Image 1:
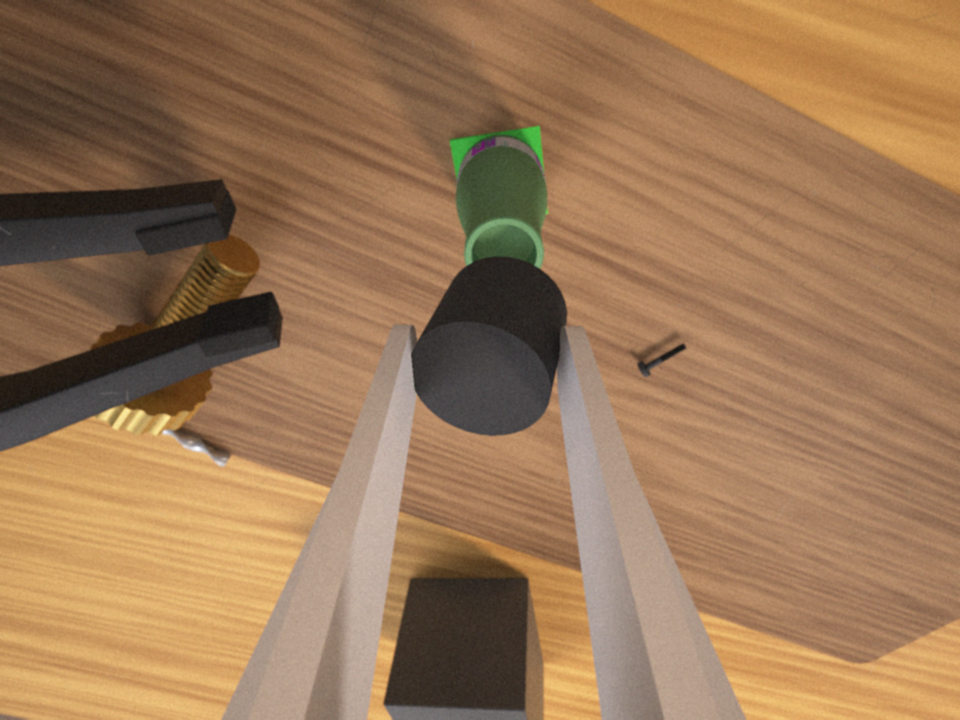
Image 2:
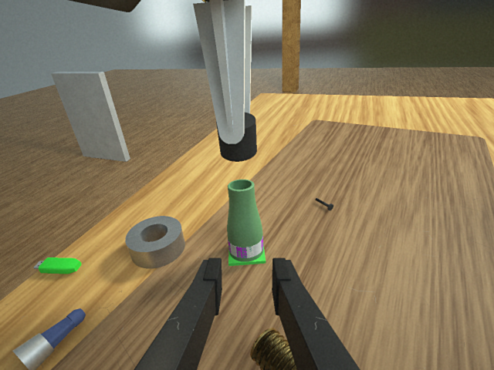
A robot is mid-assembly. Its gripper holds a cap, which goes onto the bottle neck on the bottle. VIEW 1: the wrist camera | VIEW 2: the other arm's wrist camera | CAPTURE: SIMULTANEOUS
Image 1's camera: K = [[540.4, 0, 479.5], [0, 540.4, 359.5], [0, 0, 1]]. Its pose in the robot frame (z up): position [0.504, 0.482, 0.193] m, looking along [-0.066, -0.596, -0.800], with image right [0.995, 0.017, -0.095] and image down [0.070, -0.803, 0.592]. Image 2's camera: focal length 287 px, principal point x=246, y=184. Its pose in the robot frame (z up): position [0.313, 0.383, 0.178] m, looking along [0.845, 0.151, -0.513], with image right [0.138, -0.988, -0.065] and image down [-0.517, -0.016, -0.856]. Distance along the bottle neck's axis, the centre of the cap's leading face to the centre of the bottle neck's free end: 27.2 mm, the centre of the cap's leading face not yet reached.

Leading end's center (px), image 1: x=505, y=311
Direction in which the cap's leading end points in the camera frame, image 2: [0.05, 0.77, 0.64]
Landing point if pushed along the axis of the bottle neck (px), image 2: x=241, y=184
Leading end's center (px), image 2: x=238, y=151
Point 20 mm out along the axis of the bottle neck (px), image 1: x=505, y=293
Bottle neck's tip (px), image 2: x=240, y=184
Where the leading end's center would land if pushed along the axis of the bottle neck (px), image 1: x=503, y=257
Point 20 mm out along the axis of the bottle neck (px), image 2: x=238, y=160

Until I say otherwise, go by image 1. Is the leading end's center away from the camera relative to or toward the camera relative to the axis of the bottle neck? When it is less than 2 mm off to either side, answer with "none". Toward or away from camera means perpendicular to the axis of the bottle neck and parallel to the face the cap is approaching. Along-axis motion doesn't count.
none

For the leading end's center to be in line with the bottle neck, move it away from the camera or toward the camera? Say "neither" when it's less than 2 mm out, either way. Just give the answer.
neither
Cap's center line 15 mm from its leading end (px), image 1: x=490, y=352

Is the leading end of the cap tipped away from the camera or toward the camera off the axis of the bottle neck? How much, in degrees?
Toward, 1°
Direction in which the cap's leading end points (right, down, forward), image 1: [0.24, -0.60, 0.76]
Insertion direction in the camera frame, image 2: [0.07, 0.89, 0.44]
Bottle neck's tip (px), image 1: x=504, y=255
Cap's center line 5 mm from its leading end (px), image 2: x=238, y=145

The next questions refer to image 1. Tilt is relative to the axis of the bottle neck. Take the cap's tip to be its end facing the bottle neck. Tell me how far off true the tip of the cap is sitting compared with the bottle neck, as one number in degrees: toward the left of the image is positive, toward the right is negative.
-13°

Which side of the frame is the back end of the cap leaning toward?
Left
